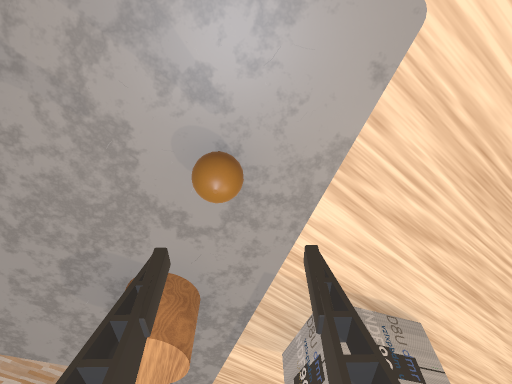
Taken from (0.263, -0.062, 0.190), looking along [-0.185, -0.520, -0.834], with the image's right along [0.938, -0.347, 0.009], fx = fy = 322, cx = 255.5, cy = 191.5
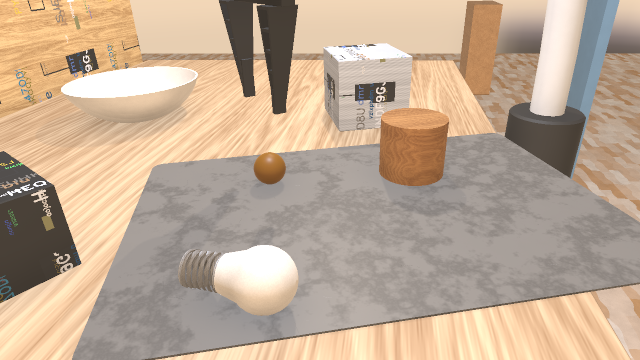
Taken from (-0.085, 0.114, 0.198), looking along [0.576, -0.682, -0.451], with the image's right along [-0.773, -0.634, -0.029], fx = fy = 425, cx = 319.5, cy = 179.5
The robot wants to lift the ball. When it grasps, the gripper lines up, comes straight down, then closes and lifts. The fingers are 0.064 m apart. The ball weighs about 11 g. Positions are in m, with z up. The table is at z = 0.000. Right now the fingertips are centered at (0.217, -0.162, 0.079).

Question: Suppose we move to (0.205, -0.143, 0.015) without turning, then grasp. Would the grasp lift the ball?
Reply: Yes.
